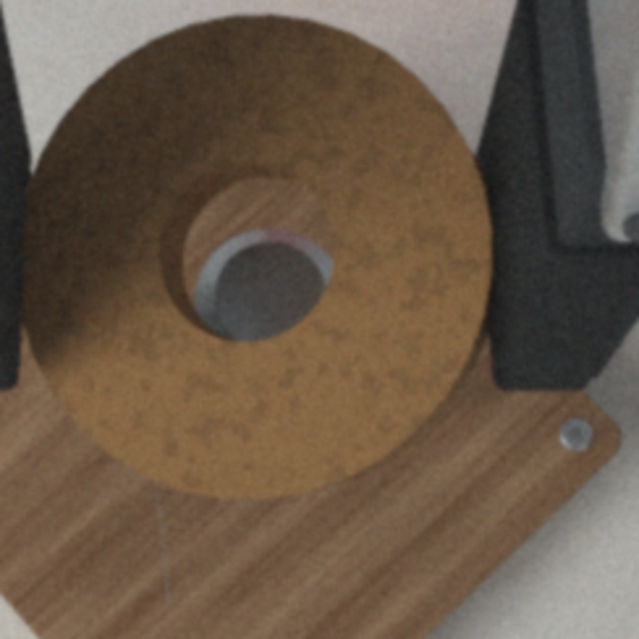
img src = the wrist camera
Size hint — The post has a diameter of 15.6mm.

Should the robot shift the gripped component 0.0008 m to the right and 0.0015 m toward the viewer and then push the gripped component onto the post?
Not yet. Tilt the gripped component's rear end 13 degrees to the right and 11 degrees away from the viewer, pivoting on its leading end. Then make that move, and push it straight on.

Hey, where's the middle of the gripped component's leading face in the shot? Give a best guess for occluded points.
(265, 262)

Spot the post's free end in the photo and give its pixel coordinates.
(270, 295)

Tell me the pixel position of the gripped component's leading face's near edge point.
(254, 496)

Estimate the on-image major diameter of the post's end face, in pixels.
112 px

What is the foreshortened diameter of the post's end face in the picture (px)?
108 px

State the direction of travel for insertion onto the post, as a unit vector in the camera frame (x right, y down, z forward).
[0.00, 0.30, 0.95]

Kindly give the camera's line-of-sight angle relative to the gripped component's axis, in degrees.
14 degrees

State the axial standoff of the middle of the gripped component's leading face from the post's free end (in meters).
0.0068 m

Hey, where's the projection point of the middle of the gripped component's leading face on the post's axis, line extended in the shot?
(272, 277)

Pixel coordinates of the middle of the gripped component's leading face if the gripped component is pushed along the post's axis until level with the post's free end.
(263, 280)

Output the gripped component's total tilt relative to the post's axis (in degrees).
17 degrees
